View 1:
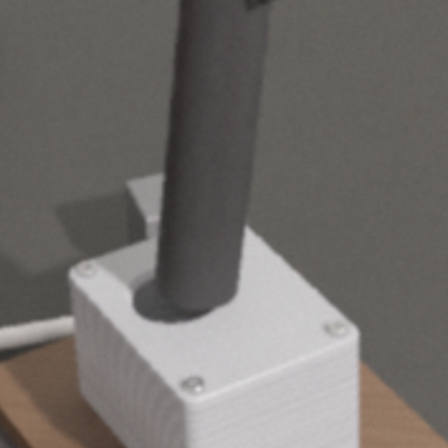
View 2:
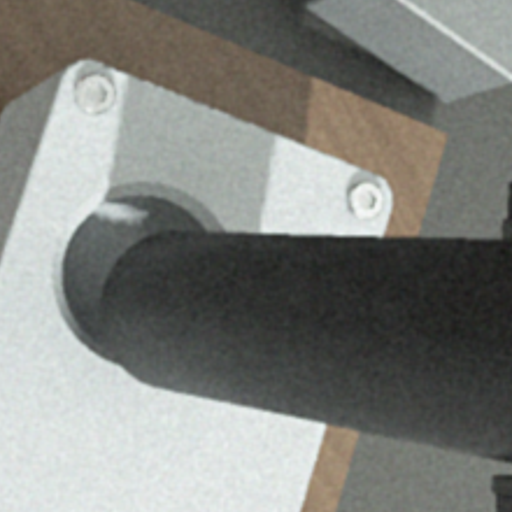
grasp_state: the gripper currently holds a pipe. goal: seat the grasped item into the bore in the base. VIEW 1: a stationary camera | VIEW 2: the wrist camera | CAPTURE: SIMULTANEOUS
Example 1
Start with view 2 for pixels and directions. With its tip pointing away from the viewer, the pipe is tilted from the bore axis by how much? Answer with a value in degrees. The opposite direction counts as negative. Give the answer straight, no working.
-5
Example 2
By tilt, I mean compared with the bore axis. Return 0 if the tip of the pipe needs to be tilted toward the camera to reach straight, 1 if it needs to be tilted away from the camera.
1
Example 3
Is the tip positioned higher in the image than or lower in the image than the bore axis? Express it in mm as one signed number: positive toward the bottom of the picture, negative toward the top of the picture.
+6.4
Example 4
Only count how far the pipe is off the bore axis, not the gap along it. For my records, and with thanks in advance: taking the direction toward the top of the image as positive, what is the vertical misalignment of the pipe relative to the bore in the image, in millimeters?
-6.4 mm
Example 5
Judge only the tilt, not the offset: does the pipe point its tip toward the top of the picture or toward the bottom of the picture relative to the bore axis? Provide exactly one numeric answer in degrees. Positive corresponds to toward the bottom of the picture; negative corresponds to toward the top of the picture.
-5
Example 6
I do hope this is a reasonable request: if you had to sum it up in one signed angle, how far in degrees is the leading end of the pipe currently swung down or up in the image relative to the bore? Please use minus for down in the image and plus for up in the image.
+5°
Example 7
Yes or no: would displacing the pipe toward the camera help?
Yes
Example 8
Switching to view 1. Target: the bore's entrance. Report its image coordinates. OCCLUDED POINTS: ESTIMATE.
(174, 293)
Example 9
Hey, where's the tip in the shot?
(196, 285)
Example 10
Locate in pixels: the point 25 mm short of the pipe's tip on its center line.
(203, 217)
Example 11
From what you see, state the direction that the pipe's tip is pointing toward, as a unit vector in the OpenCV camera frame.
[-0.09, 0.85, 0.52]
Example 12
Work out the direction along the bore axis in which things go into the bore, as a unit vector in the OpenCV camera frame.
[0.04, 0.84, 0.54]
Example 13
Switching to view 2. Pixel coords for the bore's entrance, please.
(147, 276)
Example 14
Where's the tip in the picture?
(177, 310)
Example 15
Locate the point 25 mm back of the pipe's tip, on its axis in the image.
(241, 318)
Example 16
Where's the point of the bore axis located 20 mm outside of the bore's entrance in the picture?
(182, 269)
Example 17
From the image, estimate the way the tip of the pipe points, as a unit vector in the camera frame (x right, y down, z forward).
[-0.57, -0.07, 0.82]
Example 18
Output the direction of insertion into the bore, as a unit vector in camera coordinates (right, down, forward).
[-0.47, 0.01, 0.88]
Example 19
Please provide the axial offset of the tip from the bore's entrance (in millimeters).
3.7
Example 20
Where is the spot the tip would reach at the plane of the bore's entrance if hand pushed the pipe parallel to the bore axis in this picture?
(170, 311)
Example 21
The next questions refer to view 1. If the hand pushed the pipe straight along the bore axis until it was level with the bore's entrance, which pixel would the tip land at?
(196, 295)
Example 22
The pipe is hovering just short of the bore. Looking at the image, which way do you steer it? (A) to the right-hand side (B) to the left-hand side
B
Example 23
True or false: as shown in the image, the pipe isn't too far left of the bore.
True
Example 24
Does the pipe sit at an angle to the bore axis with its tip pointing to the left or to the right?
left
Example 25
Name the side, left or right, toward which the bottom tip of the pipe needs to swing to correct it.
right
